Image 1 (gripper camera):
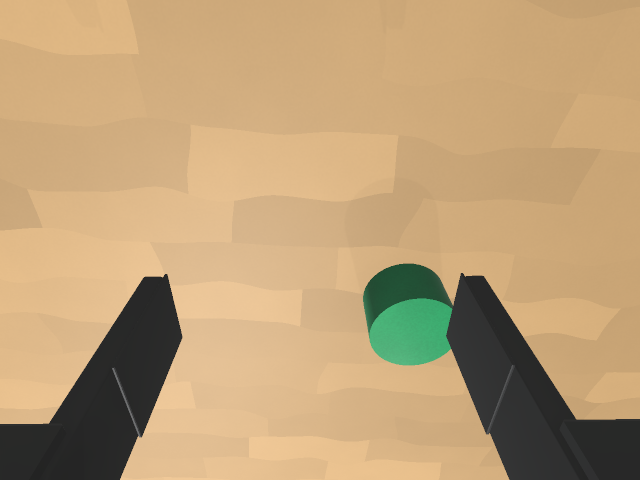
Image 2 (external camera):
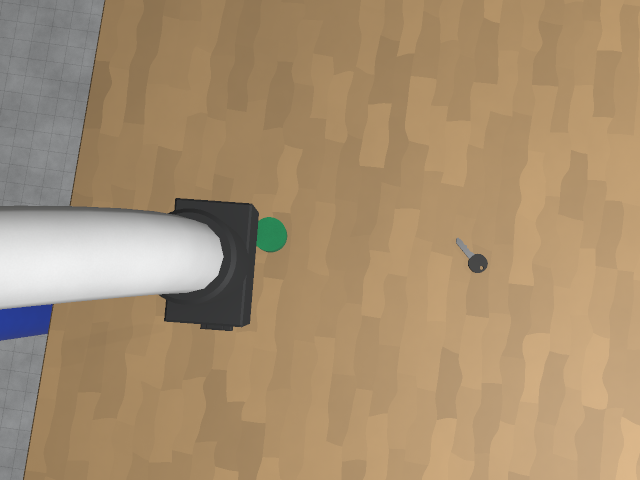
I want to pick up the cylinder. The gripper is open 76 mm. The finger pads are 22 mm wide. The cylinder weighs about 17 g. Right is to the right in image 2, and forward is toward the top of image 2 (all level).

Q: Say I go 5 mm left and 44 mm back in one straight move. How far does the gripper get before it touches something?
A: All the way
